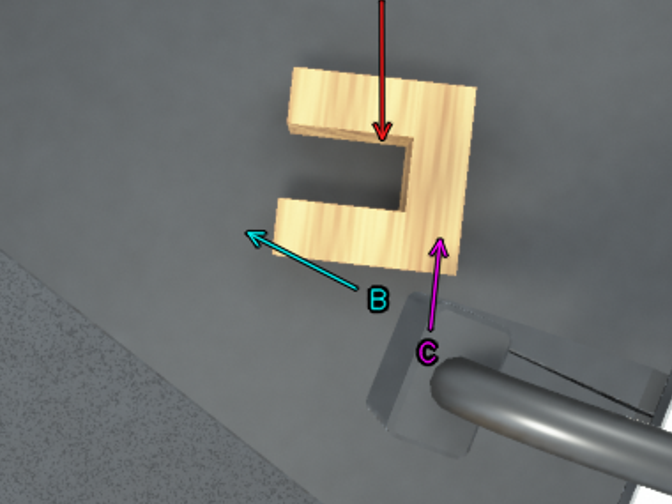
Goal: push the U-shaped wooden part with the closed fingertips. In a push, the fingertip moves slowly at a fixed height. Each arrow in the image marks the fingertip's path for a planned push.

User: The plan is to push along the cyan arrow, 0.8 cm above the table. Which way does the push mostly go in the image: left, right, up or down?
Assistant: left

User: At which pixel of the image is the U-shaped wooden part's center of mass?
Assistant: [382, 175]

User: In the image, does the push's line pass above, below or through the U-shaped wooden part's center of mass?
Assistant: Below it

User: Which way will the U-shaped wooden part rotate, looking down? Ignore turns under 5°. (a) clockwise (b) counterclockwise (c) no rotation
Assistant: a
